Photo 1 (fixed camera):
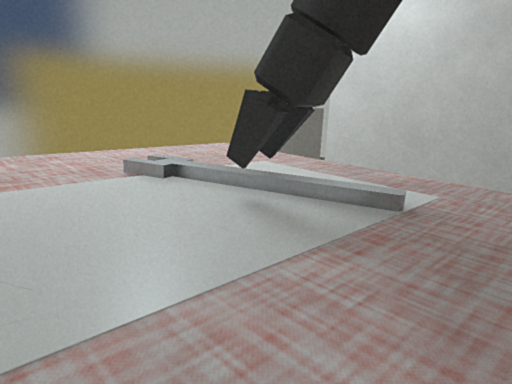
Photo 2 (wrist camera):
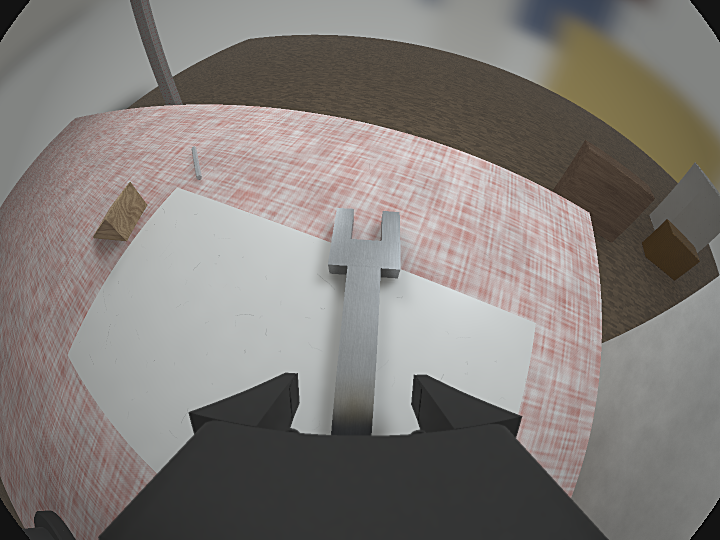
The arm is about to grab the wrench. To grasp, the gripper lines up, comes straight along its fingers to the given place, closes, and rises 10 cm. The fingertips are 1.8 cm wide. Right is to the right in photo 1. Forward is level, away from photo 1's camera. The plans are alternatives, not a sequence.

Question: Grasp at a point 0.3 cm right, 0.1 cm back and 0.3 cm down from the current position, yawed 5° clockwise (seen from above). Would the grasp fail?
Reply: Yes

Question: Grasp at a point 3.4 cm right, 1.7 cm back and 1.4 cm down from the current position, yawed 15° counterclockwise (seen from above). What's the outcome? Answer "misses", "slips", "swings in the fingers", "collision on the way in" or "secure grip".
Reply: swings in the fingers

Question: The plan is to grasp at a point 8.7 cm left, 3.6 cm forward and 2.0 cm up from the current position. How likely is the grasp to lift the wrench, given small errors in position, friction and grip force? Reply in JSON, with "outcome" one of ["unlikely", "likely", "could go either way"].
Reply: {"outcome": "unlikely"}
